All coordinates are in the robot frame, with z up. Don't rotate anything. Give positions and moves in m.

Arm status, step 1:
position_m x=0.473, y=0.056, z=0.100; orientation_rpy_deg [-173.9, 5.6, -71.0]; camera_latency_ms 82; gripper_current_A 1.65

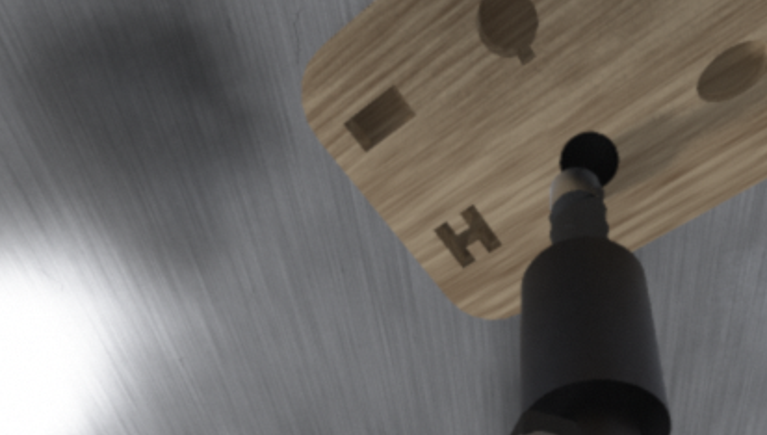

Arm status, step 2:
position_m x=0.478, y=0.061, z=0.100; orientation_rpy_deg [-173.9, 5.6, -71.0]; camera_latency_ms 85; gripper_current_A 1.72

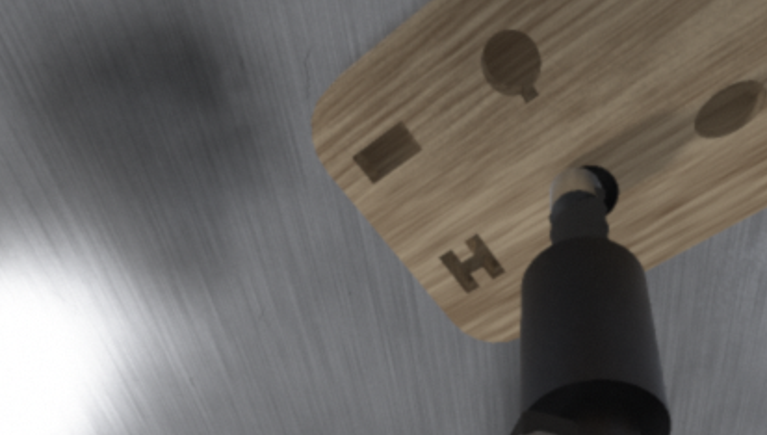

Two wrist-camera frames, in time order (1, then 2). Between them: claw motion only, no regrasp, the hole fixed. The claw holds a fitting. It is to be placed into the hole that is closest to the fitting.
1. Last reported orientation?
[-173.9, 5.6, -71.0]
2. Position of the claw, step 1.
x=0.473, y=0.056, z=0.100
